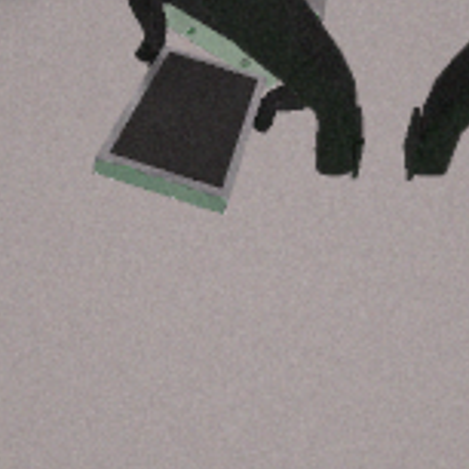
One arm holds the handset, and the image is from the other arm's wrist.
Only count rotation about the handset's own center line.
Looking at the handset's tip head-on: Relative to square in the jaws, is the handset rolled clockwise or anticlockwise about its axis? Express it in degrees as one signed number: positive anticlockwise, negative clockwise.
+15
